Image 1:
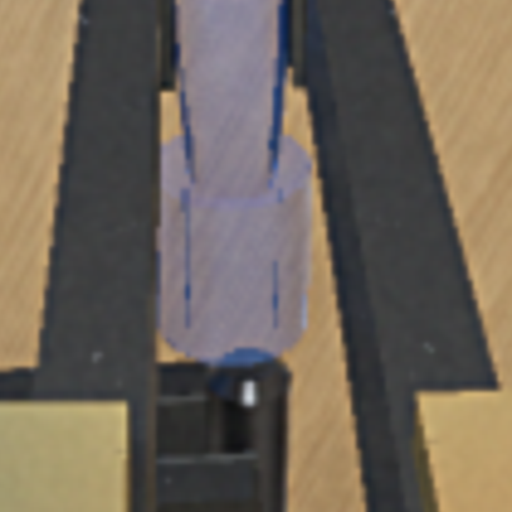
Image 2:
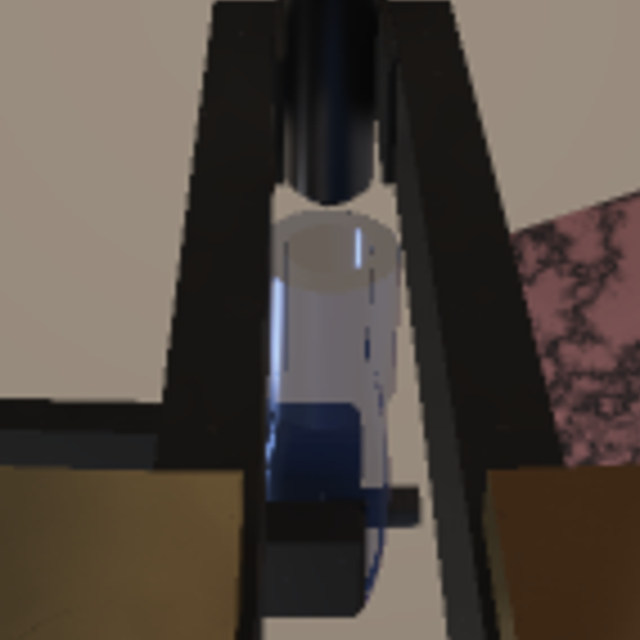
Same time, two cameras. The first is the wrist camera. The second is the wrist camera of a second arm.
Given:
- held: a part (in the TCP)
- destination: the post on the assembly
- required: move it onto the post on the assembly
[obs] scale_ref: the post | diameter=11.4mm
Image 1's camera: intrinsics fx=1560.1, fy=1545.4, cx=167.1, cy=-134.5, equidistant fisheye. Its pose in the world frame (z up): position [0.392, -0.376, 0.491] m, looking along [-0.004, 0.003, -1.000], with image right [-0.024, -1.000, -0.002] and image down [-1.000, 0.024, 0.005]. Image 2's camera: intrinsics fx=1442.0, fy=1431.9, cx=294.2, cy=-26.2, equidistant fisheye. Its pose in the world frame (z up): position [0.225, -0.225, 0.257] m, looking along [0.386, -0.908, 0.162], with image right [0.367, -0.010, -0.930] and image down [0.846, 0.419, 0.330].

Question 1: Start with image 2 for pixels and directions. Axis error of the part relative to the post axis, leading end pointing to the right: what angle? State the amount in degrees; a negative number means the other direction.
0.2
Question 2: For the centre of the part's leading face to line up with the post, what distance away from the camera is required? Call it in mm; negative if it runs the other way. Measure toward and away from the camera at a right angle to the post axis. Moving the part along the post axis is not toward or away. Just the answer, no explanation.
2.2
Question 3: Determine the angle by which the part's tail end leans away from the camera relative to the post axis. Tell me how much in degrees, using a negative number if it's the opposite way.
-0.2
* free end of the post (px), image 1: (249, 364)
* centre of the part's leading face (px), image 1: (232, 319)
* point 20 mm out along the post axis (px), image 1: (250, 245)
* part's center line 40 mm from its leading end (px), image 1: (230, 54)
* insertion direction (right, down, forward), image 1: [0.02, 0.93, 0.37]
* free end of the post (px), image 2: (329, 190)
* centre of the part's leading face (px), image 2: (329, 248)
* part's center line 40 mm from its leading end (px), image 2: (324, 460)
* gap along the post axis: 7.9 mm
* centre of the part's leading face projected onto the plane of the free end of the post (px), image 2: (330, 199)
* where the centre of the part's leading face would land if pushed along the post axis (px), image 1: (232, 364)
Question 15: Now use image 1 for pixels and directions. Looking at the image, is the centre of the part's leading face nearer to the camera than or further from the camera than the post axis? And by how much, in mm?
nearer, 0.1 mm
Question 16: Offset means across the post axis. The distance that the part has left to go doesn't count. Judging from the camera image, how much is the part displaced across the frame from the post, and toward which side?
2.2 mm toward the left
